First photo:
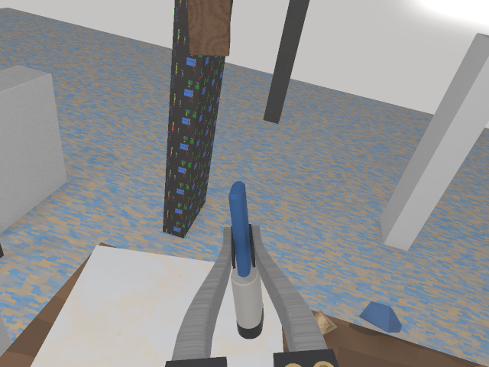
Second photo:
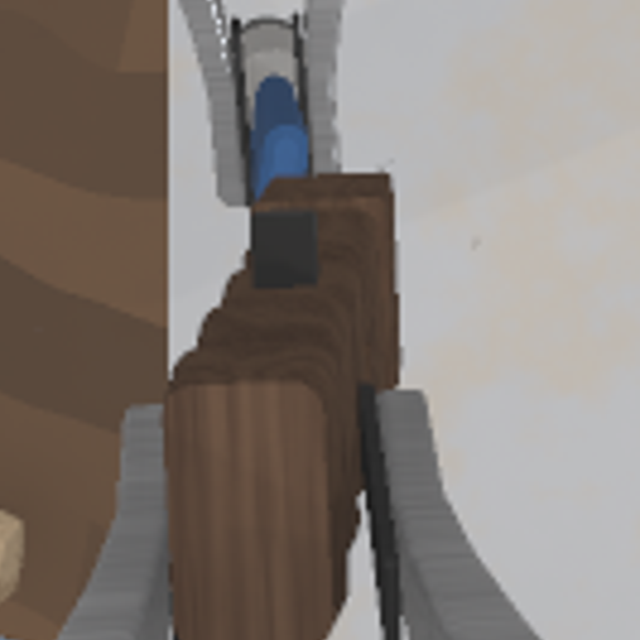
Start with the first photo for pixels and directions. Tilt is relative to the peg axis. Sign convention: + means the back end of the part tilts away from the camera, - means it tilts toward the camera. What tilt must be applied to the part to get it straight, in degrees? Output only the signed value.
+4
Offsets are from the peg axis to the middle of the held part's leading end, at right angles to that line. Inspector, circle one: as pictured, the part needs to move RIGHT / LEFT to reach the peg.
Right
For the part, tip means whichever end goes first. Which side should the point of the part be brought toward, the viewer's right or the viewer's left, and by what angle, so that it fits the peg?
The viewer's right, 7°
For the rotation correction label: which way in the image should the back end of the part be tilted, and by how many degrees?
Left, 7°
